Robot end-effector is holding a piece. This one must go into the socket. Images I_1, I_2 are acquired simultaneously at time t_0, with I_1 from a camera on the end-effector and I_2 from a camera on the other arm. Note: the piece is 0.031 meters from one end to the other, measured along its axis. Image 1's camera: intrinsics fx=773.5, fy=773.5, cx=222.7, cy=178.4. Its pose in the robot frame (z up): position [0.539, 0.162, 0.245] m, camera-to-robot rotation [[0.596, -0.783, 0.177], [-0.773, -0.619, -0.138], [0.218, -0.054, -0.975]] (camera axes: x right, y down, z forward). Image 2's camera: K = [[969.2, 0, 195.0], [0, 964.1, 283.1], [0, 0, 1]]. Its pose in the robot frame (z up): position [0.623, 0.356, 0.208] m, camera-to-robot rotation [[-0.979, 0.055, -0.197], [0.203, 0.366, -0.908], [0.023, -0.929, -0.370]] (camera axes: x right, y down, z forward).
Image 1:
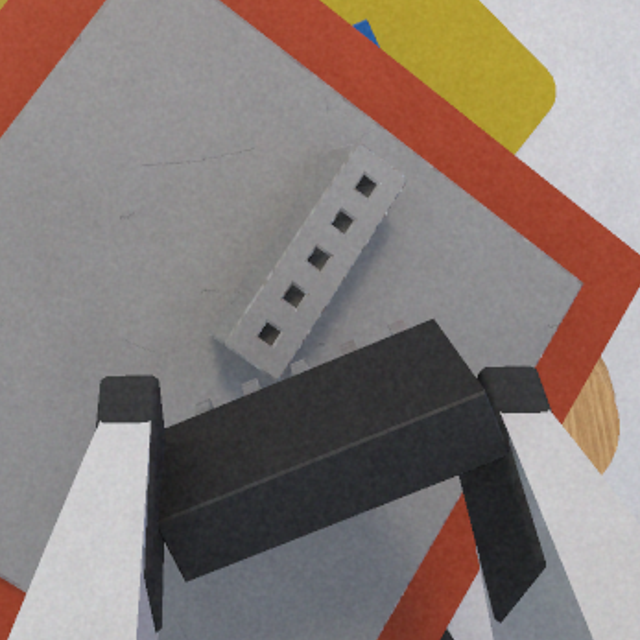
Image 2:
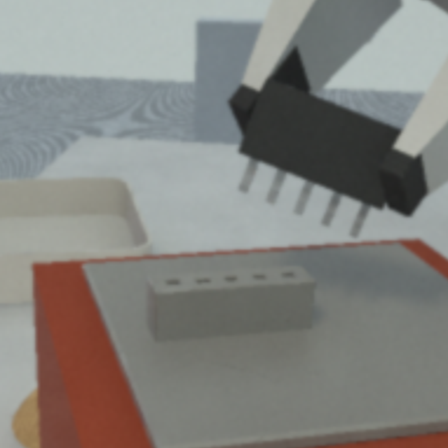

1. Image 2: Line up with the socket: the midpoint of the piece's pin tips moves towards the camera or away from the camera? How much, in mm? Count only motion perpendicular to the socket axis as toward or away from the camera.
towards, 7.5 mm
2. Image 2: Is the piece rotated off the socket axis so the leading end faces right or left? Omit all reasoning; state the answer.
left
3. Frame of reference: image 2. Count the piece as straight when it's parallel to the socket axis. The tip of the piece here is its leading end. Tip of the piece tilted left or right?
Left
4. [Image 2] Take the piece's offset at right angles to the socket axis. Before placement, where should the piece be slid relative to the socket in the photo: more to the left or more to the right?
It should be slid more to the left.
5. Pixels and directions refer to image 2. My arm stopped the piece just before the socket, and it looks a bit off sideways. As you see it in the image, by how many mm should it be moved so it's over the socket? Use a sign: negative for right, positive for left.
+16.7 mm
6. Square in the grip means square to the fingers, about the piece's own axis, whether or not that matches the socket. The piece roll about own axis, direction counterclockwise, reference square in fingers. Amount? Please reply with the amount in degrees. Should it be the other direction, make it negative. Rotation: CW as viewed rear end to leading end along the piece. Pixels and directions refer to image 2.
23
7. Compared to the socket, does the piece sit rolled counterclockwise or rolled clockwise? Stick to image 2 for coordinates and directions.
clockwise
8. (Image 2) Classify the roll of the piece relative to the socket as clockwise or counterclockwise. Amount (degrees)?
clockwise, 29 deg
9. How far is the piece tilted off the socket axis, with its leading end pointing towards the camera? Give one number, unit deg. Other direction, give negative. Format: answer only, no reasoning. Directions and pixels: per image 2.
7
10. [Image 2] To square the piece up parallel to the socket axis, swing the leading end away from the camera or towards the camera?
away
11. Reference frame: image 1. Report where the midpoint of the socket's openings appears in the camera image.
(319, 259)
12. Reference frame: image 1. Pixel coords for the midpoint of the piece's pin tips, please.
(300, 368)
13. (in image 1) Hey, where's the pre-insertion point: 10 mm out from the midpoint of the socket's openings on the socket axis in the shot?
(340, 261)
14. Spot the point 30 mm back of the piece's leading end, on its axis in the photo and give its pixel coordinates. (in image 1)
(330, 487)
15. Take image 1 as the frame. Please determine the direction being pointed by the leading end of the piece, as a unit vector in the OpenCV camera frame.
[-0.02, -0.22, 0.97]
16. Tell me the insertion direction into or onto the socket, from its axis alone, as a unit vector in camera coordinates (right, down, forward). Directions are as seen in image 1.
[-0.22, 0.05, 0.97]
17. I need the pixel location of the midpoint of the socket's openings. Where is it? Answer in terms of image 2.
(231, 277)
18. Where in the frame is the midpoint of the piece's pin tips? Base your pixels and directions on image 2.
(297, 213)
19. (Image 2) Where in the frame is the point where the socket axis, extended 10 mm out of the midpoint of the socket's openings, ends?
(232, 242)
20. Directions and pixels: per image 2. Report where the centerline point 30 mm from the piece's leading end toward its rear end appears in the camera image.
(340, 108)
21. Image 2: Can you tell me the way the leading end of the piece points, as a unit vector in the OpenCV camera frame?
[-0.35, 0.90, 0.26]
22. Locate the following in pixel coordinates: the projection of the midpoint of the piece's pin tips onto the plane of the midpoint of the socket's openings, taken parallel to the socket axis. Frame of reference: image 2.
(293, 271)
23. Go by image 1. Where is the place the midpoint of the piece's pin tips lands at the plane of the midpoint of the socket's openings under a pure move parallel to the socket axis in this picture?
(270, 350)
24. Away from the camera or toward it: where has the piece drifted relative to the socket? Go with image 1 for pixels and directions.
Toward it
